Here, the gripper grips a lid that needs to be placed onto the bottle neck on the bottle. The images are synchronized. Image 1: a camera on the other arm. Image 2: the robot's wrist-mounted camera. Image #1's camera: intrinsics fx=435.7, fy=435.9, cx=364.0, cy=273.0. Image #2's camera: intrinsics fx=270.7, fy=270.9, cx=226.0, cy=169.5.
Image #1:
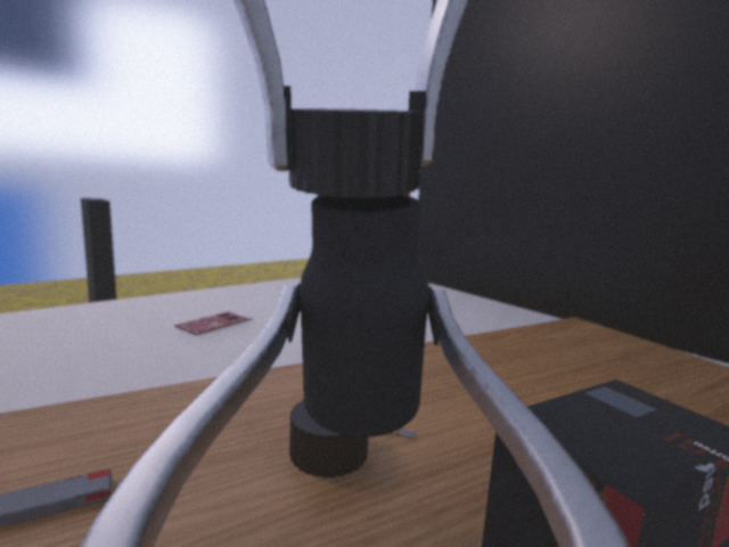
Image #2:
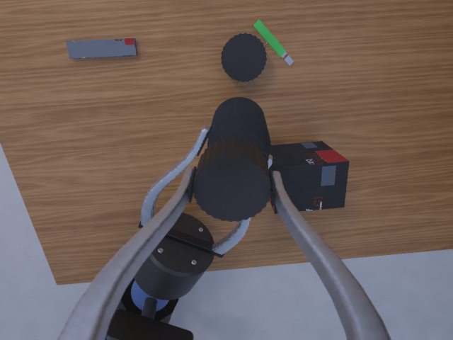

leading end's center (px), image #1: [354, 184]
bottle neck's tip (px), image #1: [366, 200]
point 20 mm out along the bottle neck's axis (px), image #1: [367, 138]
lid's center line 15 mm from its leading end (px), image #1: [354, 137]
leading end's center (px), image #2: [232, 169]
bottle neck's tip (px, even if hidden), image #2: [238, 167]
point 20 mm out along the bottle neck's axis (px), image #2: [238, 185]
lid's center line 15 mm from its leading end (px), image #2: [232, 183]
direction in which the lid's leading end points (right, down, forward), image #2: [0.04, -0.50, 0.86]
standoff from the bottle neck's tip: 5 mm
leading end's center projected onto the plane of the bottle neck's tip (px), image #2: [232, 165]
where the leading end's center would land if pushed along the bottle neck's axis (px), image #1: [354, 200]
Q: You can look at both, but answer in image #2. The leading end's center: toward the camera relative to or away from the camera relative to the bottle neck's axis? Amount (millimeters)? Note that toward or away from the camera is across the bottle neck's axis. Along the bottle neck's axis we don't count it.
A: 1 mm toward
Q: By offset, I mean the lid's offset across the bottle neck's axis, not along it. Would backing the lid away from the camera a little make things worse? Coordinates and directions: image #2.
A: No
